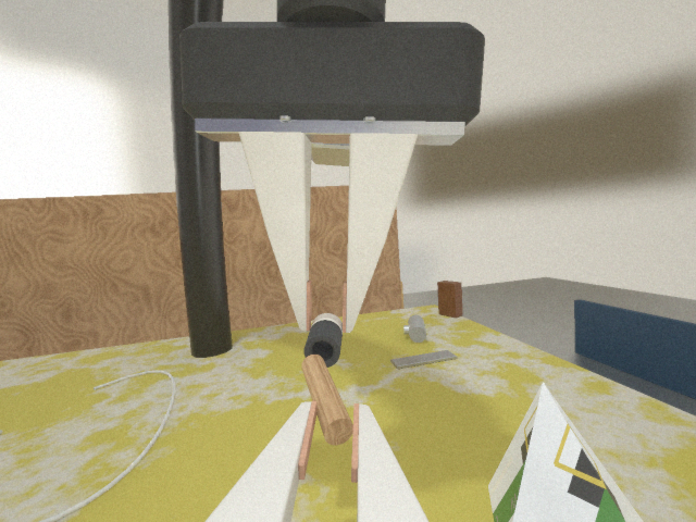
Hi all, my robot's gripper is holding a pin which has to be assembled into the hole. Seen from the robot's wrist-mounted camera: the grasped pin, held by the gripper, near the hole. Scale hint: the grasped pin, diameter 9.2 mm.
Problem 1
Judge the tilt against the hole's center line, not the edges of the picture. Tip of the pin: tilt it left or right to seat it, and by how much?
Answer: Right by 19.7°
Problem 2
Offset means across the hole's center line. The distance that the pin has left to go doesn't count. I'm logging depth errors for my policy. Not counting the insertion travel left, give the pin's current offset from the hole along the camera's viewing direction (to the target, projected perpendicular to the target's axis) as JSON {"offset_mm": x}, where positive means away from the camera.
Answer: {"offset_mm": 2.2}
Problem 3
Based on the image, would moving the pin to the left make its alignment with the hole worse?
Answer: Yes
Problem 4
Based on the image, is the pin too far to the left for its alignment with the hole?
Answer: Yes
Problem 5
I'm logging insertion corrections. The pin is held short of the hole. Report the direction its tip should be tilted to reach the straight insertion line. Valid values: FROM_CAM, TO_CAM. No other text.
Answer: TO_CAM
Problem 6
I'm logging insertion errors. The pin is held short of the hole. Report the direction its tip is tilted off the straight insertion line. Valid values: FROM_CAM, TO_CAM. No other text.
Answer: FROM_CAM
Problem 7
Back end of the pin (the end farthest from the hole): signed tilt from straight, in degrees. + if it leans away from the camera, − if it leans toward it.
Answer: -5.6°
